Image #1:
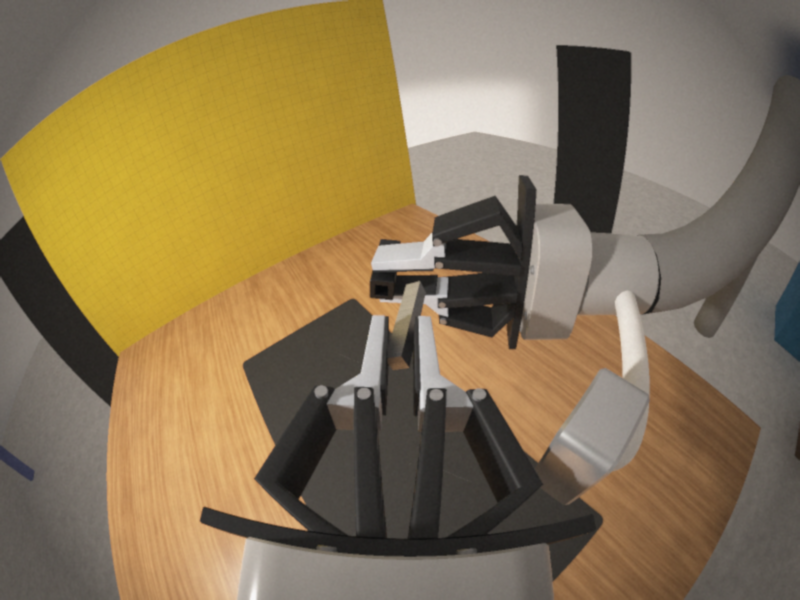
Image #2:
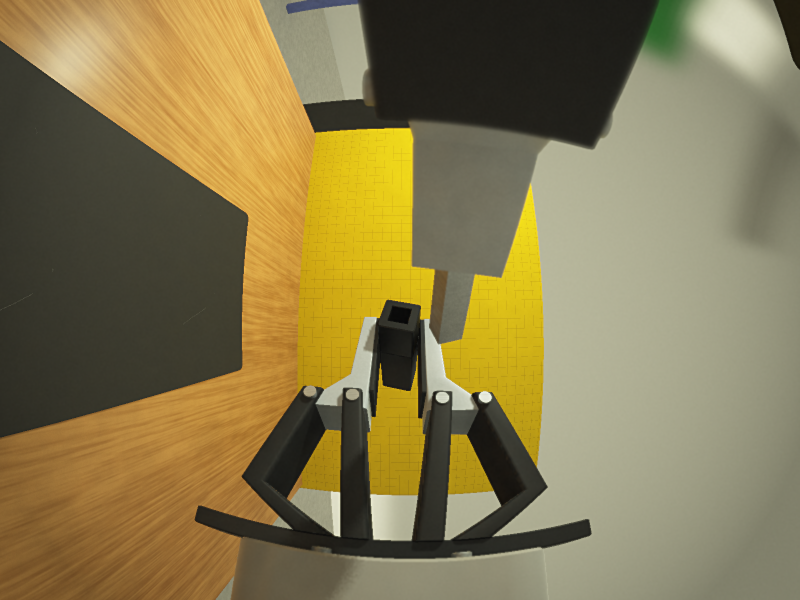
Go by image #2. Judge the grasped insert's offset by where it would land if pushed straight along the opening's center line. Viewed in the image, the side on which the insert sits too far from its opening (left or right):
Right
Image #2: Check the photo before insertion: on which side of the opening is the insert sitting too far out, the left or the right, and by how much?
The right, 16.5 mm
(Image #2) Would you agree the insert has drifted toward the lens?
Yes
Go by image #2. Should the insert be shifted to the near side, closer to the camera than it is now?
No
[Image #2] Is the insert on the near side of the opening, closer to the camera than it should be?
Yes
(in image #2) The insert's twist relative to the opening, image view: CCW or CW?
CCW
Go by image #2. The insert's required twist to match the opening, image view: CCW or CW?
CW
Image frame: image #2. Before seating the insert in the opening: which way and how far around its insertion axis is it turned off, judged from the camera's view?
counterclockwise 30°
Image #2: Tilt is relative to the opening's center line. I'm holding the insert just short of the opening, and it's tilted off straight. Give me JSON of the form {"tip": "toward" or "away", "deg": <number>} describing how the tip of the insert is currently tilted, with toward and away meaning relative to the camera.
{"tip": "toward", "deg": 7}
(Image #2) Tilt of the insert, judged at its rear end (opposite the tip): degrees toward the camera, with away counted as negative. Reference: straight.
-7°
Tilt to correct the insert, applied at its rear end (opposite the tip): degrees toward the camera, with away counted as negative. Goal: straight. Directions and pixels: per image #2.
7°
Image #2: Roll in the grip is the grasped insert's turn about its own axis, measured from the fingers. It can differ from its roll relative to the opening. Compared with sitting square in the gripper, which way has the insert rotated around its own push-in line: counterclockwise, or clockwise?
It has rotated counterclockwise, by 27 degrees.
